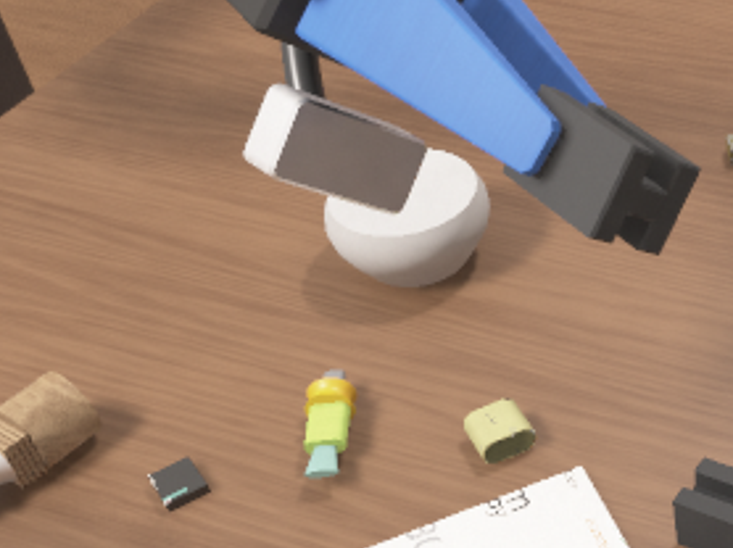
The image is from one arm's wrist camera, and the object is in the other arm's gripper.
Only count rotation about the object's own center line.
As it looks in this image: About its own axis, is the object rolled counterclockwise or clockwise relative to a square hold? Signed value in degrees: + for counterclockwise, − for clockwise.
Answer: 3
